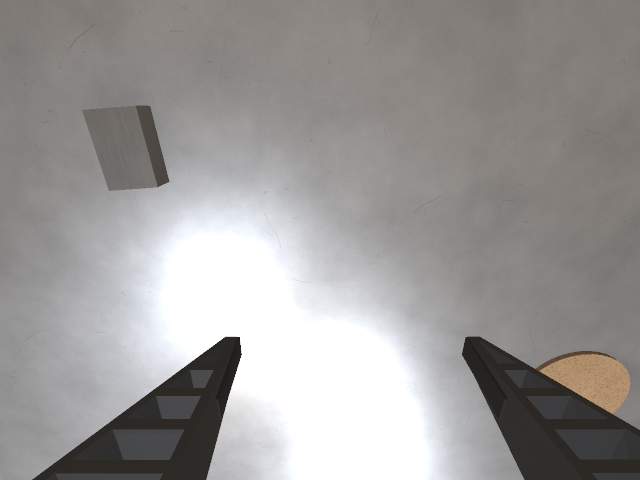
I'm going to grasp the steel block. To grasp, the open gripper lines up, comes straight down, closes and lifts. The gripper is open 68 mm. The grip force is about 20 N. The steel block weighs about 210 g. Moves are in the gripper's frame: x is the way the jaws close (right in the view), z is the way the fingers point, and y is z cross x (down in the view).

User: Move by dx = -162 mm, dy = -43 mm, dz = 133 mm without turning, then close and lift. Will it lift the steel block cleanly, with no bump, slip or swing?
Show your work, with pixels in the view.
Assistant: Open fingertips: [29, 148] and [135, 148]
Their height above the table: 9 mm
Way in: a finger hits the steel block at [130, 155].
Answer: No.
